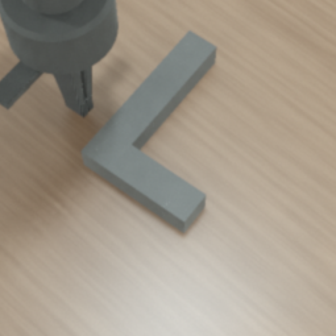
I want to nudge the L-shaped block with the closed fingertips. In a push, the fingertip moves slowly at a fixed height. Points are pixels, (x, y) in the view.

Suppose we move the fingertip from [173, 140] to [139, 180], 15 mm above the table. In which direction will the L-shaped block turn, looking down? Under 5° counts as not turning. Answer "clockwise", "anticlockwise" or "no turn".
clockwise
